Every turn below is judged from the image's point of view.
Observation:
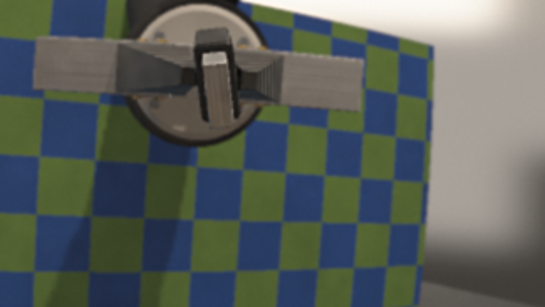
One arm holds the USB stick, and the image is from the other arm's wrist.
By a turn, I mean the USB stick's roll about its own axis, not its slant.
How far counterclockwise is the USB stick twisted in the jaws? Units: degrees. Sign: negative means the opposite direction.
11
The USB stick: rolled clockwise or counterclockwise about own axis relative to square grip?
Counterclockwise
